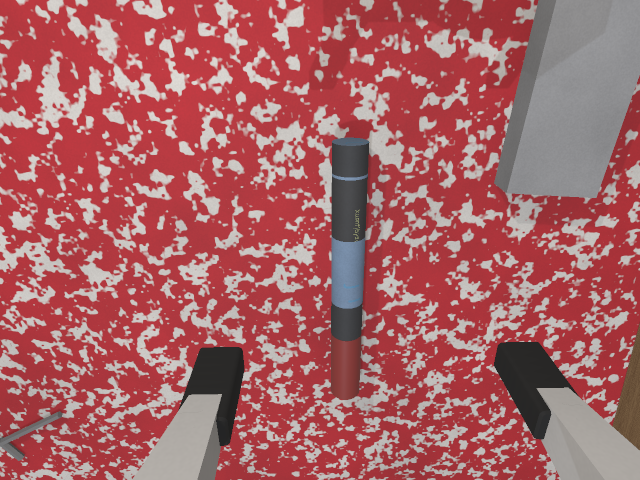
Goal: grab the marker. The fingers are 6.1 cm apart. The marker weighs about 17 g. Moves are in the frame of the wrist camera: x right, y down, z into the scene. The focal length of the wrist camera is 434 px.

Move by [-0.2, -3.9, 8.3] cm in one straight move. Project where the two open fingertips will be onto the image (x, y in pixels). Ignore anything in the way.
[273, 215] and [413, 213]

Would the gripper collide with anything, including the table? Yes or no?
No
